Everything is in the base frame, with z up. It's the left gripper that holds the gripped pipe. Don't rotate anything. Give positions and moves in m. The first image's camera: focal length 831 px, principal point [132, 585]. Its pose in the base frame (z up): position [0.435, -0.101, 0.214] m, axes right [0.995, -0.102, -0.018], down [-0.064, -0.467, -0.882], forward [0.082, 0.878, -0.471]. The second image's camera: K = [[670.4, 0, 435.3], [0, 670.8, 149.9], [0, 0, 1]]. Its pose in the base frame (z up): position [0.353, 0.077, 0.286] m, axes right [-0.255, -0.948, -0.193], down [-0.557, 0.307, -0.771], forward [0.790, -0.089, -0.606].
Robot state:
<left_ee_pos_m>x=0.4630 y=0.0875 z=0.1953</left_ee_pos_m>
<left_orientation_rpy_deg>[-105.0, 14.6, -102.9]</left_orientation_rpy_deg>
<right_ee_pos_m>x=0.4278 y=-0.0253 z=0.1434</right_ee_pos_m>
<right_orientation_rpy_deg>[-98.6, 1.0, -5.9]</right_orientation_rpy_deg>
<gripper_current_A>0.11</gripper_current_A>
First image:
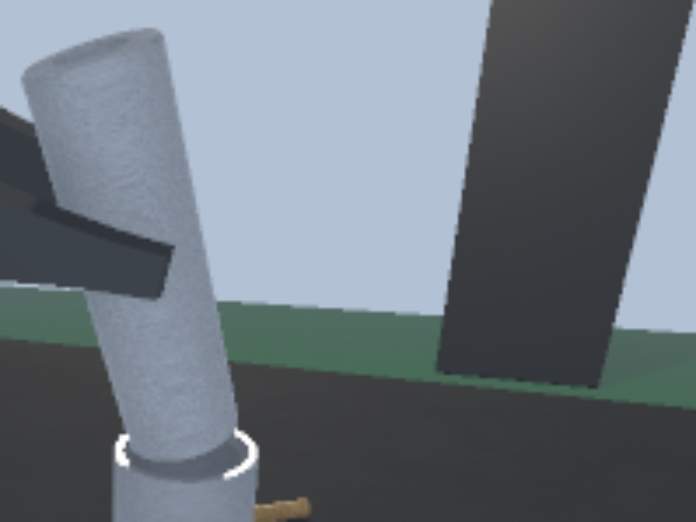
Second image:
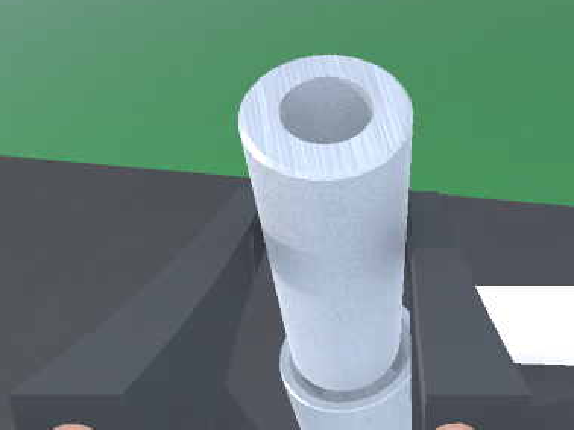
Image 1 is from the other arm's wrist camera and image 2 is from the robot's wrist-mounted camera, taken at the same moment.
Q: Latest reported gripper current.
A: 0.11 A
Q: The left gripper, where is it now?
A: x=0.4630 y=0.0875 z=0.1953
